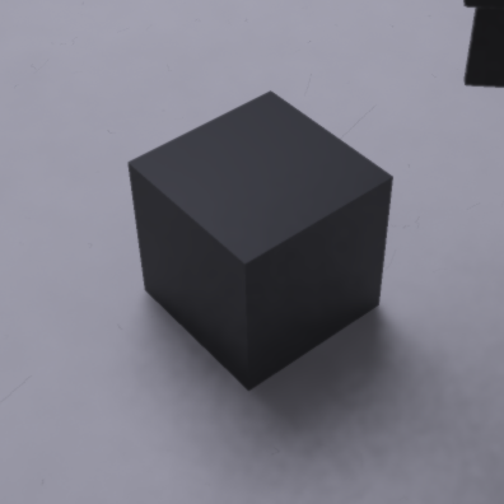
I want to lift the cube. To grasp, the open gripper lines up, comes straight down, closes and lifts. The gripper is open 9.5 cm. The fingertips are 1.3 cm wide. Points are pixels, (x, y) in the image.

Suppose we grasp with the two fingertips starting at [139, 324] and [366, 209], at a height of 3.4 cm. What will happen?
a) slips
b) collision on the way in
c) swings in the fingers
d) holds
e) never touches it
d
